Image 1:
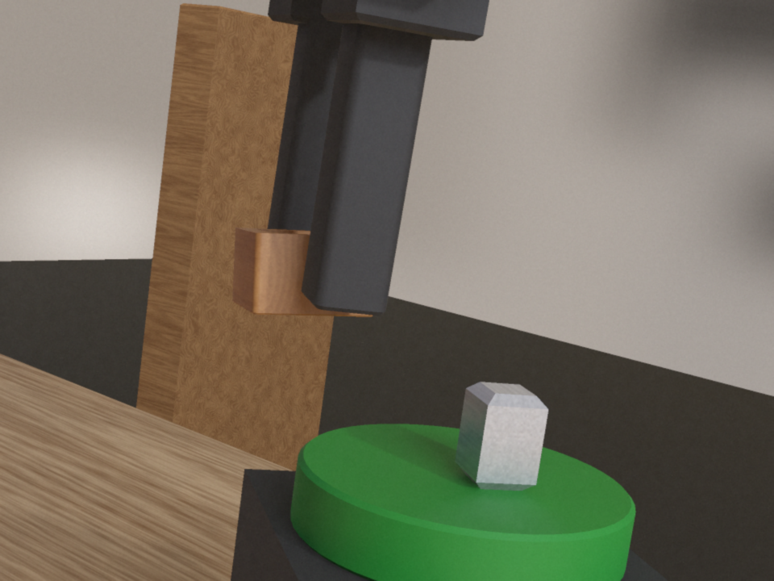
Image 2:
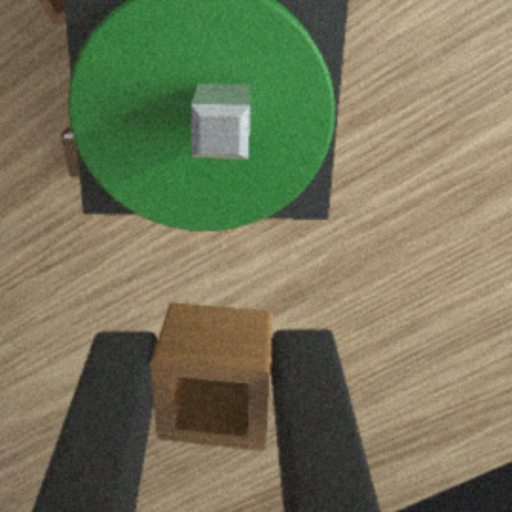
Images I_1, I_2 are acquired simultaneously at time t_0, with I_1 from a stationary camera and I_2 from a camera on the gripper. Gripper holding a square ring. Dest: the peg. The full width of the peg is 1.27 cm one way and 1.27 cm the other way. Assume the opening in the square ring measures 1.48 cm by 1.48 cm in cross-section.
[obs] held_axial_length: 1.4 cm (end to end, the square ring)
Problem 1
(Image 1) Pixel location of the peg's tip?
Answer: (507, 388)
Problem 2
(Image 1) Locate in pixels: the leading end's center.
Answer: (300, 309)
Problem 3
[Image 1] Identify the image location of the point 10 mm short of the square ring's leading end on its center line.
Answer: (303, 255)
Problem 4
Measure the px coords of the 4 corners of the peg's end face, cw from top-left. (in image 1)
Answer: (480, 381), (519, 384), (536, 396), (495, 393)
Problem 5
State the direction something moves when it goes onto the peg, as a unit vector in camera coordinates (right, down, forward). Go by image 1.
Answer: [-0.14, 0.98, 0.15]
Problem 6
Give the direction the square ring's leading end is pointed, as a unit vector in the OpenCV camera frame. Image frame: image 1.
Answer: [-0.05, 1.00, 0.08]
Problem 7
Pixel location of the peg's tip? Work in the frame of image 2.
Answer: (219, 135)
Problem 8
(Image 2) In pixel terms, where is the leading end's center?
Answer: (220, 344)
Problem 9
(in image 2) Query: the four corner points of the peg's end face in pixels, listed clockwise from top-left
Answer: (199, 116), (240, 117), (239, 154), (199, 153)
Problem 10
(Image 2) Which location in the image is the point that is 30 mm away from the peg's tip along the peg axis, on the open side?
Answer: (209, 210)
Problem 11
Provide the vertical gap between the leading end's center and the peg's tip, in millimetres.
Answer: 13 mm
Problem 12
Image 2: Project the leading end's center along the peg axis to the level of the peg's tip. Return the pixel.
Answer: (223, 302)
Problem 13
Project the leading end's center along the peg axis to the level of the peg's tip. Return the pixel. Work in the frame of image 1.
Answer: (292, 375)
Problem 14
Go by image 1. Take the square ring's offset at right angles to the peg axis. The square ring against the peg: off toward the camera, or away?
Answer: toward the camera
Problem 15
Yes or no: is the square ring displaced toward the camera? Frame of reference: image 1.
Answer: Yes
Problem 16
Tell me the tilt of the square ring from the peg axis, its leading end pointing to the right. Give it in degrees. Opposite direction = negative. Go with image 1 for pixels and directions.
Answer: 5
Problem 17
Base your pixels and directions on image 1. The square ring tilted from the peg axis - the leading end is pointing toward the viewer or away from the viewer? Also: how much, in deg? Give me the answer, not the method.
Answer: Toward, 4°
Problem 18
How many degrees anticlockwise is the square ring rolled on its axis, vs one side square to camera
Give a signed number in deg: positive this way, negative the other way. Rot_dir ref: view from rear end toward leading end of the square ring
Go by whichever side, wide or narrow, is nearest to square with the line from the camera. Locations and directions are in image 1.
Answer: 13
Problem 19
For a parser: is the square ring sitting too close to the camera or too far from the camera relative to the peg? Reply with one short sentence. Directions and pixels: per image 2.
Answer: It is too far from the camera.
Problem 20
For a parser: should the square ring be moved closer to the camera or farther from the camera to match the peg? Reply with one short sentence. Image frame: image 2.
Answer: It should be moved closer to the camera.
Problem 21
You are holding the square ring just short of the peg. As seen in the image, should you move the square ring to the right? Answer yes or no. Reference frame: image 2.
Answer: No
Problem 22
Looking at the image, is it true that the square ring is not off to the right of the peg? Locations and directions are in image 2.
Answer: No
